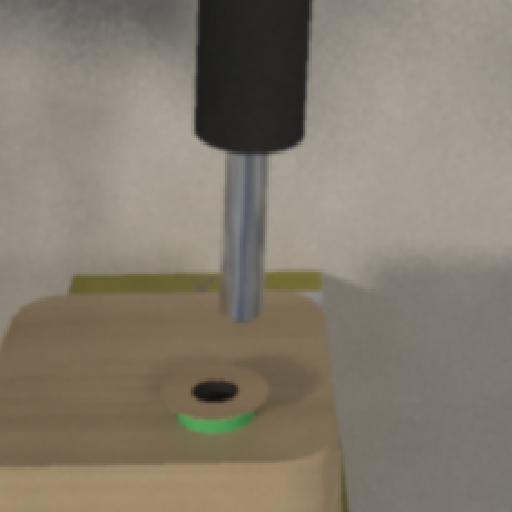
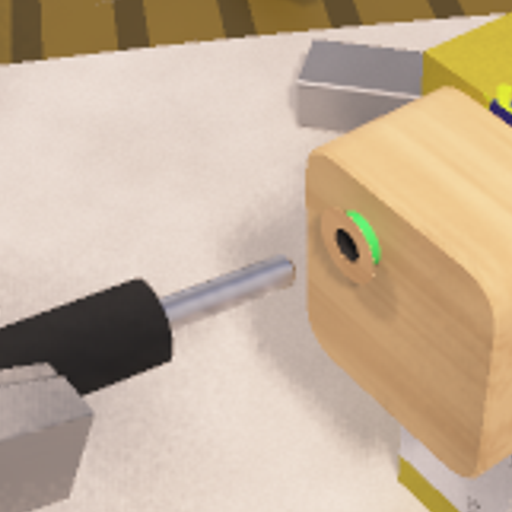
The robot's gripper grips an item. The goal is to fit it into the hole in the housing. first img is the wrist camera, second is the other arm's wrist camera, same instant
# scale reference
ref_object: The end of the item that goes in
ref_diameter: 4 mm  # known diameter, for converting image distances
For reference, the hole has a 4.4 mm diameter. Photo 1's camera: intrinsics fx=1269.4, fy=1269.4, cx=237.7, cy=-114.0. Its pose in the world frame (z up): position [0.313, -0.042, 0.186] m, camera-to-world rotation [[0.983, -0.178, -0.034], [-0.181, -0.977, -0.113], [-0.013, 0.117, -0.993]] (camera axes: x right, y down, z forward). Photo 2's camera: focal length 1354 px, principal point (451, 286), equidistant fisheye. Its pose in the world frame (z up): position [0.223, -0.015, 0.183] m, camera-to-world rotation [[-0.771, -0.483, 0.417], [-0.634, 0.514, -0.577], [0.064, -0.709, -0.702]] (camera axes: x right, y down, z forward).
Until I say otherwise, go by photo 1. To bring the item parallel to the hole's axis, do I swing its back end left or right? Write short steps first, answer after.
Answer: Tip at (240, 314)
20 mm back along its center line: (250, 110)
If it were straight, that would be at (234, 101)
The difference has a component of 15.0 px right
At about 11.25 px/mm, that's 15.0 / 11.25 = 1.3 mm
Its back end leans asin(1.3 / 20) = 4° that way, so its tip points left
Answer: left

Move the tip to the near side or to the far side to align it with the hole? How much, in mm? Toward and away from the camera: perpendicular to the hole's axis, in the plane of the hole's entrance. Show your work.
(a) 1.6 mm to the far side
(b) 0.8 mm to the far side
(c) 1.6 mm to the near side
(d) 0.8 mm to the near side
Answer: Photo 1: tip at (240, 314), hole at (215, 391)
Photo 2: tip at (289, 268), hole at (347, 245)
Let g be the gap along the axis, d the offset away from photo 1's camera, and s the offset to the right in photo 1
s ≈ 2.5 mm
In photo 1 it looks 6.4 mm out along the axis: 0.88 g + 0.47 d - 0.01 s = 6.4
In photo 2 it looks -0.8 mm across the axis (down is positive): 0.66 d - 0.75 s = -0.8
Solving: g = 6.4 mm, d = 1.6 mm
Answer: c
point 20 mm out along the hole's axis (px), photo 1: (208, 178)
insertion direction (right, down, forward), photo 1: [0.03, 0.99, 0.12]
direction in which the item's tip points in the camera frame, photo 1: [-0.04, 0.97, 0.22]
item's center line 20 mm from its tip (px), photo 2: (135, 326)
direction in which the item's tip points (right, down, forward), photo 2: [0.78, -0.32, 0.54]
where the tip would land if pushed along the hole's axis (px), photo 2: (333, 245)
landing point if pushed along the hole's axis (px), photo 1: (242, 381)
